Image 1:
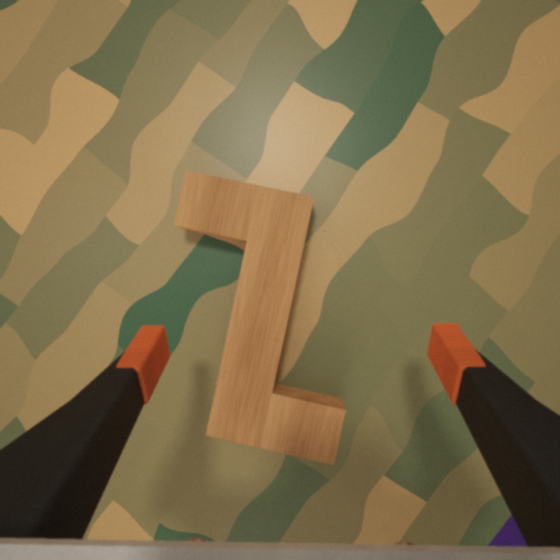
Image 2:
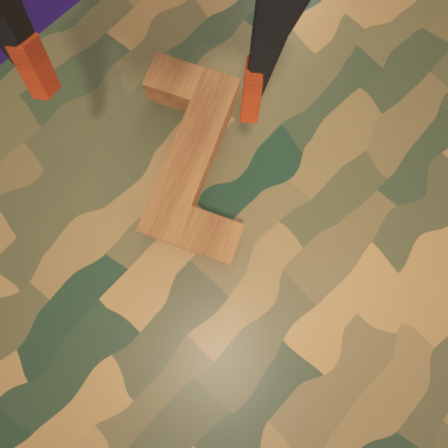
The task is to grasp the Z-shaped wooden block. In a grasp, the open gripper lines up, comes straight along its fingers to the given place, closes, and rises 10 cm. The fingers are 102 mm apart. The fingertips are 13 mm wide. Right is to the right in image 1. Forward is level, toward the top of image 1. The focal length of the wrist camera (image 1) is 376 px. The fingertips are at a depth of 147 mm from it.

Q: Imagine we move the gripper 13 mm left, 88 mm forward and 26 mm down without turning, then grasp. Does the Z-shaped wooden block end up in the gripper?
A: No
